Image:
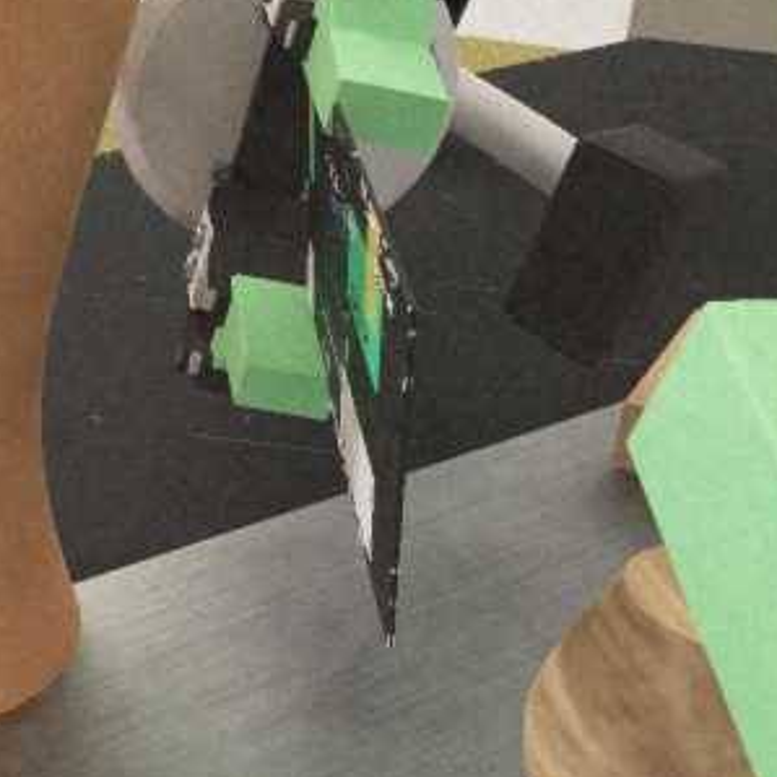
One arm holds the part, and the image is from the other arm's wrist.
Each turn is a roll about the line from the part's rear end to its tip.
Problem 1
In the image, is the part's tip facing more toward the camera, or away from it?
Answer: Toward
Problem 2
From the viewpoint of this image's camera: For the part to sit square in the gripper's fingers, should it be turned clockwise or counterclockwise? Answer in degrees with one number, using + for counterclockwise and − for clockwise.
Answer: -17
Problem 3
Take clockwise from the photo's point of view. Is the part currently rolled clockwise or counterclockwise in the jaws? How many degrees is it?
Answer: 17° counterclockwise
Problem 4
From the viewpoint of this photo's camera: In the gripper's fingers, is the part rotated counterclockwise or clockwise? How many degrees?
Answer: 17° counterclockwise
